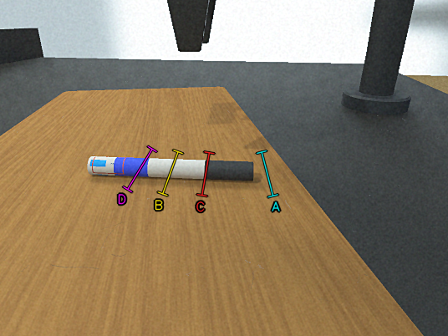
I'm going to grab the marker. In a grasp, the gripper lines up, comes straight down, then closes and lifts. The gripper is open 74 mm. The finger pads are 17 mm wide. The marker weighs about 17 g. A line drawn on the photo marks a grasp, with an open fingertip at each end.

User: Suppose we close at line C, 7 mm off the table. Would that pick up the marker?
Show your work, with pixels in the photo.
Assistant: Open fingertips: (202, 195) and (209, 152)
Way in: clear.
The fingers overlap it by 9 mm from their tips.
Width at the pads: 15 mm
Once gripped, the pads press on it head-on.
Weight: about 17 g
Center of mass: (170, 168), 30 mm horizontally from the middle of where it's gripped
The pads can hold that.
Answer: Yes
